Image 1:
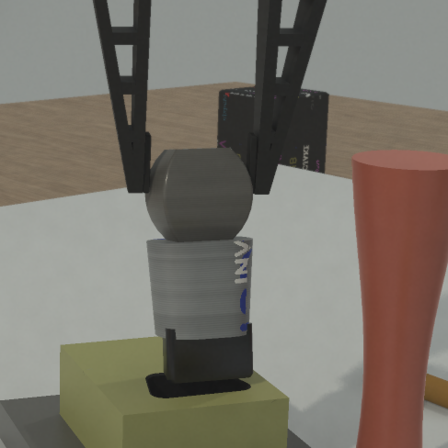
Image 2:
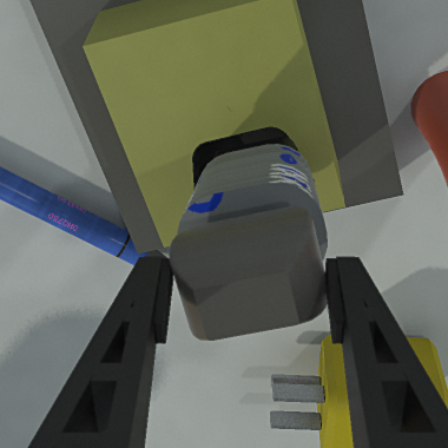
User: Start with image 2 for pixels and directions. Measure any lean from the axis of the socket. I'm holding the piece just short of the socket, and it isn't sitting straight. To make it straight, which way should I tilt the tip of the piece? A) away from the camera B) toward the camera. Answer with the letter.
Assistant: B
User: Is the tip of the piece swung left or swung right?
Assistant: It's swung right.
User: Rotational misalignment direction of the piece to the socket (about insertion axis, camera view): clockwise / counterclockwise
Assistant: clockwise
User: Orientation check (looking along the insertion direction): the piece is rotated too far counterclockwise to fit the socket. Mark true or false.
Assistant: False
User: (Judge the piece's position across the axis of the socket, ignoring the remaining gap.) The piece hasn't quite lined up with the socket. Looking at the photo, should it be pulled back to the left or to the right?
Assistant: It should be pulled back to the left.
